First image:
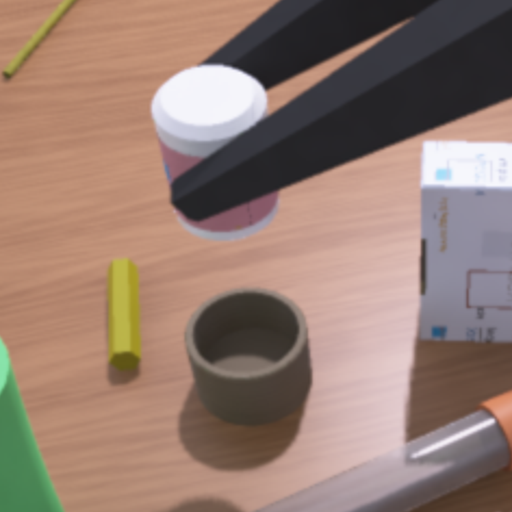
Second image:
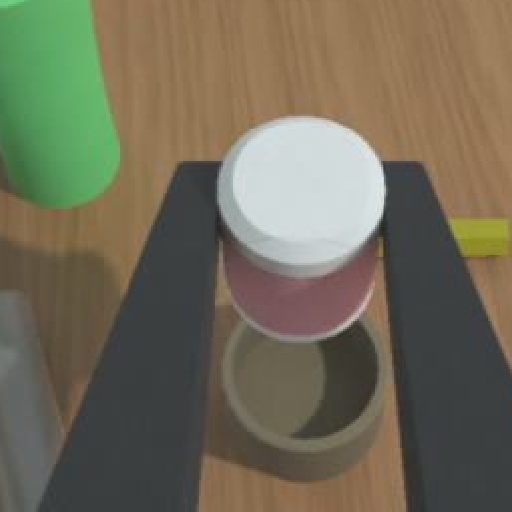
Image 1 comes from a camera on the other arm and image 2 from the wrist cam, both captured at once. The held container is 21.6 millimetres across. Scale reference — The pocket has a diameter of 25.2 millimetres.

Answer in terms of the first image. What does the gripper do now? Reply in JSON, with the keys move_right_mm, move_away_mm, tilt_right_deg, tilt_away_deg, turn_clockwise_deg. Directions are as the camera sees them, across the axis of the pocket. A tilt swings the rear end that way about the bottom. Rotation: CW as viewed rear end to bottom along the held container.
{"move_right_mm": -0.8, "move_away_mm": 1.1, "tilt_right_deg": 0, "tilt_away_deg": 0, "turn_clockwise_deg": 0}
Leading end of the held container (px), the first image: (228, 211)
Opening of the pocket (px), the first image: (245, 331)
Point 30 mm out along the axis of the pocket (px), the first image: (229, 238)
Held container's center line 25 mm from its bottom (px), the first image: (210, 112)
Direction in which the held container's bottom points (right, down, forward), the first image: [-0.01, 0.57, 0.82]
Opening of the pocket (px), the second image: (305, 366)
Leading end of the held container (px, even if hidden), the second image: (299, 276)
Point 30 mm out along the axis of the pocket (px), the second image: (306, 295)
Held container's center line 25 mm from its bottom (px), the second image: (301, 195)
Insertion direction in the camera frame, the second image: [0.00, 0.58, 0.82]
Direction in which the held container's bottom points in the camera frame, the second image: [-0.01, 0.58, 0.81]
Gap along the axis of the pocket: 39 mm
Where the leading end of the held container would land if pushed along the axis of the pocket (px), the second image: (298, 371)
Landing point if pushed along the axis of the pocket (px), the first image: (249, 334)
